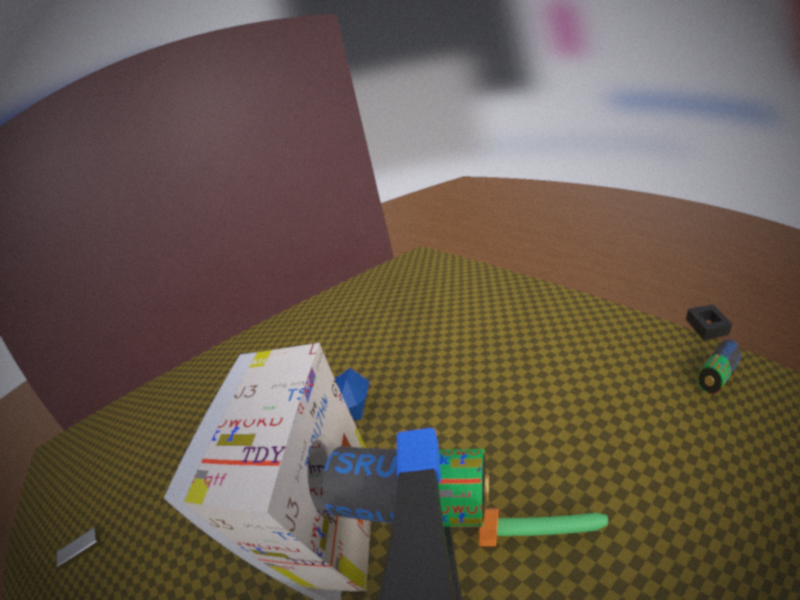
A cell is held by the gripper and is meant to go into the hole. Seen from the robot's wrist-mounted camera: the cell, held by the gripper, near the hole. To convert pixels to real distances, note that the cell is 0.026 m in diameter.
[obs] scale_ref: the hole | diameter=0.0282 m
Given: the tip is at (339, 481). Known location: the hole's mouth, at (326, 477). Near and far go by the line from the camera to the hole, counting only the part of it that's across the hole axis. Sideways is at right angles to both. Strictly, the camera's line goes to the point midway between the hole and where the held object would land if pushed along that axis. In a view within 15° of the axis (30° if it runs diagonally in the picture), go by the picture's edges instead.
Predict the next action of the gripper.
Swing the cell's back end 9° up in the image and 6° farther from the camera, pivoting on its tip. Shift the cell 1.7 mm up in the image and 1.0 mm farther from the camera. Then push it straight in.
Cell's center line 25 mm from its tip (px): (407, 486)
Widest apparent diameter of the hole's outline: 75 px
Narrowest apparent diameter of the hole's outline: 30 px
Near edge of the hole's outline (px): (310, 477)
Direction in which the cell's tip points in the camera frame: [-0.96, 0.09, 0.25]
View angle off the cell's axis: 64°
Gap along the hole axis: 5.1 mm
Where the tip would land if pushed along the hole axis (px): (326, 481)
